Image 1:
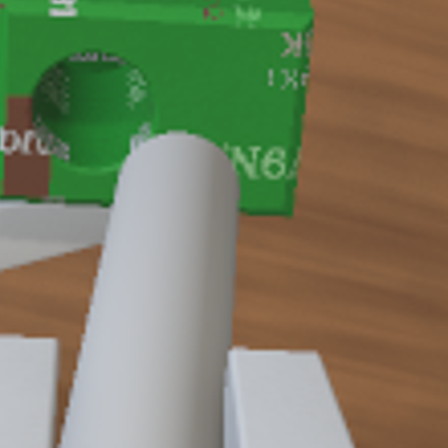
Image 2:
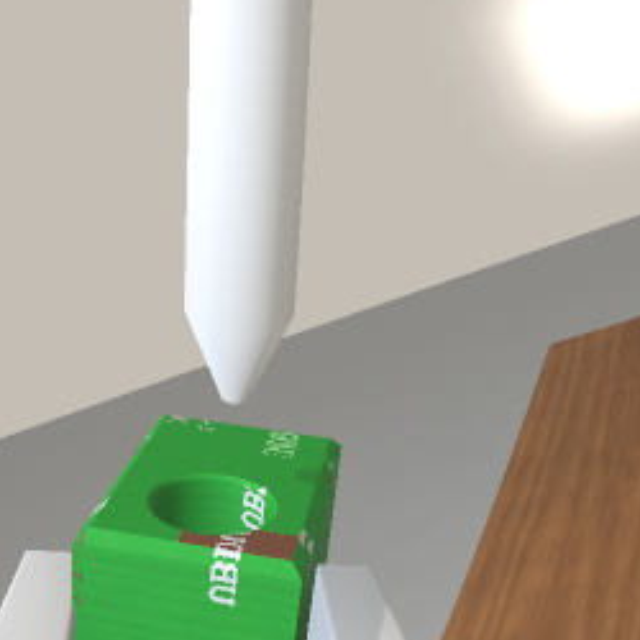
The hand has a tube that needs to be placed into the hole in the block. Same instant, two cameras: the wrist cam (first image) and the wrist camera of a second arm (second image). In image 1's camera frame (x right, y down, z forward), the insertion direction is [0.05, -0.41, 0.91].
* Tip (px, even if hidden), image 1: (184, 148)
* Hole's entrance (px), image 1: (93, 113)
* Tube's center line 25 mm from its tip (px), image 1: (171, 240)
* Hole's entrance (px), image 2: (212, 502)
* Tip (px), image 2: (234, 397)
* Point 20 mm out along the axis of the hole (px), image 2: (222, 345)
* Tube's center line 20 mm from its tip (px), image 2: (242, 246)
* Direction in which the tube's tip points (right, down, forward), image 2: [0.00, 0.87, 0.49]
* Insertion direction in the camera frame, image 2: [-0.03, 0.91, 0.41]
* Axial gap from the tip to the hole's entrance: 9.6 mm
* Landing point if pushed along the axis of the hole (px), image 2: (229, 466)
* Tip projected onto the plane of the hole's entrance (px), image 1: (181, 117)
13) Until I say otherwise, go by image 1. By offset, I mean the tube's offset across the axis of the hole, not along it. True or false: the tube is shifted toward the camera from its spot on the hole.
False
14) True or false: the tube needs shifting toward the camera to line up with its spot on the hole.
True
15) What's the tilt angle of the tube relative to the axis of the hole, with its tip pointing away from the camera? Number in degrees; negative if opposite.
0.7
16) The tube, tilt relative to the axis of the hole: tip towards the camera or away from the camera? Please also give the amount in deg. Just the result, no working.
0.7° away
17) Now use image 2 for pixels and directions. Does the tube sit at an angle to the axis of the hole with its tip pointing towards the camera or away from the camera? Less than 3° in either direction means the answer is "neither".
Away
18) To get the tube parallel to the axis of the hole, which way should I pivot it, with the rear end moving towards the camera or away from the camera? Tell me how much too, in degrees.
4.9° away
